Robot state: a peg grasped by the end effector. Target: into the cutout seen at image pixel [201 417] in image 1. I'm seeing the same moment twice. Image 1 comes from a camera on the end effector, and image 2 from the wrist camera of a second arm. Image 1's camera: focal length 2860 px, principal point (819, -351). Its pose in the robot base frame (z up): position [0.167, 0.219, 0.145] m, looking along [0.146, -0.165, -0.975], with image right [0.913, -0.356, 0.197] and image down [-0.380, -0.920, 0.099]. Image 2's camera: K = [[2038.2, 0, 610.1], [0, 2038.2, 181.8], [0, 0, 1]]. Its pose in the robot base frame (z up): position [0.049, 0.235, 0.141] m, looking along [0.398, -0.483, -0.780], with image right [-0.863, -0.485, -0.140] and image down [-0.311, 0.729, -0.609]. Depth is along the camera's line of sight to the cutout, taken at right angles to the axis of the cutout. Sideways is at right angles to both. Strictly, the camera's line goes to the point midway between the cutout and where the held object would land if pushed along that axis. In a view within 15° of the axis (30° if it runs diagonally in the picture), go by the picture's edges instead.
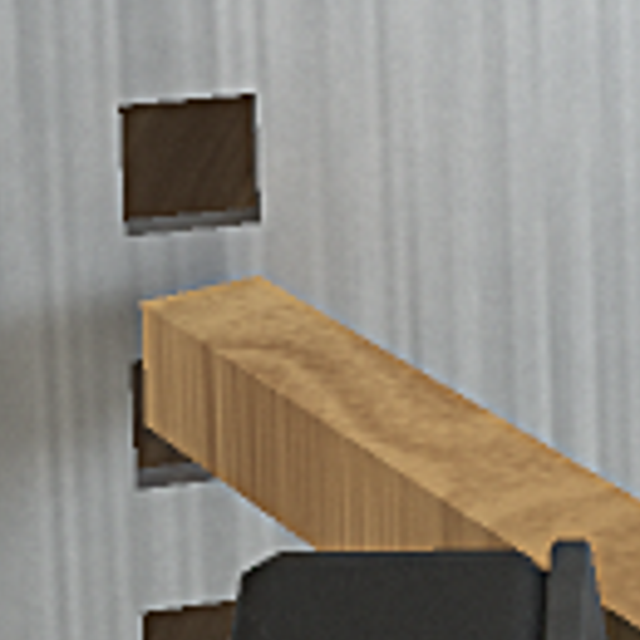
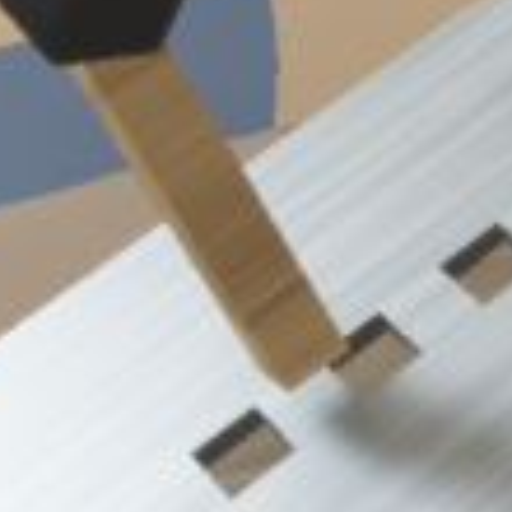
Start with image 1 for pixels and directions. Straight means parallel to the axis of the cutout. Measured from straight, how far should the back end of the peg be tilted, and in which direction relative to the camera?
4.9°, toward the camera
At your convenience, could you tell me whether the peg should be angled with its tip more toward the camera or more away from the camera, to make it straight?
Away
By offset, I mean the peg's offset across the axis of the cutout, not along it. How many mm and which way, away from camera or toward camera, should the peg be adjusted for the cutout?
5.7 mm away from the camera.
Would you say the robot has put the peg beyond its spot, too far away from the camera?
No
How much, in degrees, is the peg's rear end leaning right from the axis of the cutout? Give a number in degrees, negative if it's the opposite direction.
19.4
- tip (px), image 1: (203, 349)
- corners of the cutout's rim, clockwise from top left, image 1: (130, 361), (265, 345), (270, 473), (136, 490)
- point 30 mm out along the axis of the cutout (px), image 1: (255, 638)
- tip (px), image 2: (304, 360)
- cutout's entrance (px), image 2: (369, 355)
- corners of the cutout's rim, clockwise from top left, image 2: (316, 358), (378, 310), (423, 352), (359, 401)
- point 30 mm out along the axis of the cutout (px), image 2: (268, 144)
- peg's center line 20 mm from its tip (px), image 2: (200, 190)
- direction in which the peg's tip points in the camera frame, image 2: [0.39, 0.79, 0.47]
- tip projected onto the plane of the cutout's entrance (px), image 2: (321, 393)
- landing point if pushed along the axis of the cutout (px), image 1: (195, 320)
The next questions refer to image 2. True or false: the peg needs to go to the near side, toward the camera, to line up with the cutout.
False
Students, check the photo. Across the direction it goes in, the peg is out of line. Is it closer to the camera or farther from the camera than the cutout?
Closer
